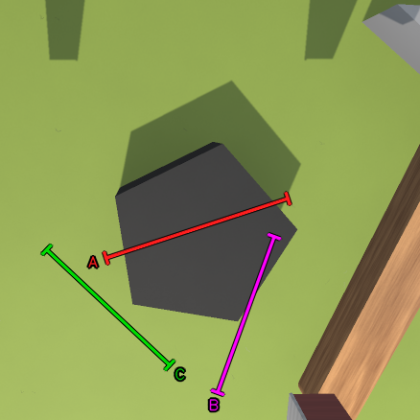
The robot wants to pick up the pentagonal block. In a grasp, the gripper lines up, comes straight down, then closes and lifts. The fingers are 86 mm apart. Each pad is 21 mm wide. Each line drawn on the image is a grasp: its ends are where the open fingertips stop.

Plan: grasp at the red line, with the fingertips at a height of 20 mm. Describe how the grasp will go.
It's held firmly, and lifts cleanly.
